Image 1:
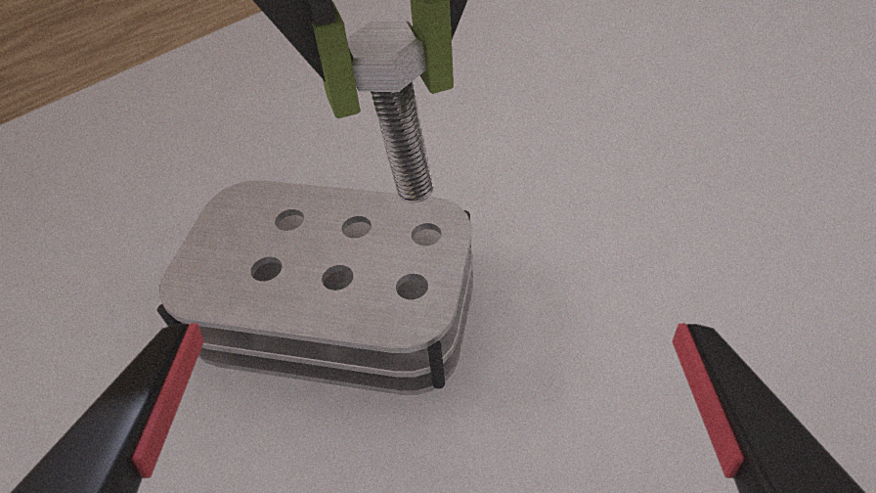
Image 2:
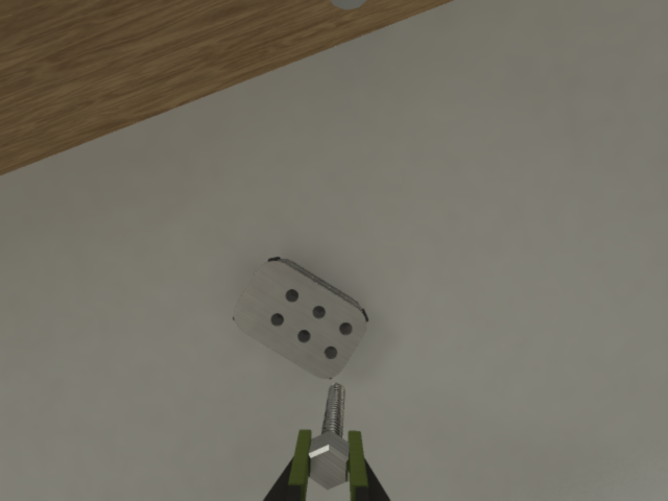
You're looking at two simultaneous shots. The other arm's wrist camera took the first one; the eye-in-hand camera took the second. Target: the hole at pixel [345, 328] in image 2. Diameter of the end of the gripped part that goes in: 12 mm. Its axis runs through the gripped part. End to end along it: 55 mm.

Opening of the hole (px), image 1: (426, 234)
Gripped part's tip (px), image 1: (415, 190)
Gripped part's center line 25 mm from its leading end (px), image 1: (401, 130)
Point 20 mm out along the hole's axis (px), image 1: (422, 199)
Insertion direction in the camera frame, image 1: [0.06, 0.65, 0.76]
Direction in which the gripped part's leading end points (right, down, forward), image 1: [0.14, 0.63, 0.77]
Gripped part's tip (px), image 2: (336, 390)
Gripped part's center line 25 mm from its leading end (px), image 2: (333, 418)
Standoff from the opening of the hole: 50.1 mm
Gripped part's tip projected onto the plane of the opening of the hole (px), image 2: (336, 354)
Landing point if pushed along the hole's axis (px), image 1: (427, 285)
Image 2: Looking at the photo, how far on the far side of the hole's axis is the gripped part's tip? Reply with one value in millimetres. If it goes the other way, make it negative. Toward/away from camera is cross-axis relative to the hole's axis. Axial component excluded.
24.2
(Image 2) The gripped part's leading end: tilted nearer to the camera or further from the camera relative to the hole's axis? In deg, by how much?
0°
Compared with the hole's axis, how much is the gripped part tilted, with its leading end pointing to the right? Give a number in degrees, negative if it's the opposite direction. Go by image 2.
5
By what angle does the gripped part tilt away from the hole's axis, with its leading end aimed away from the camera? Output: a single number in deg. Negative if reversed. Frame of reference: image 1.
1
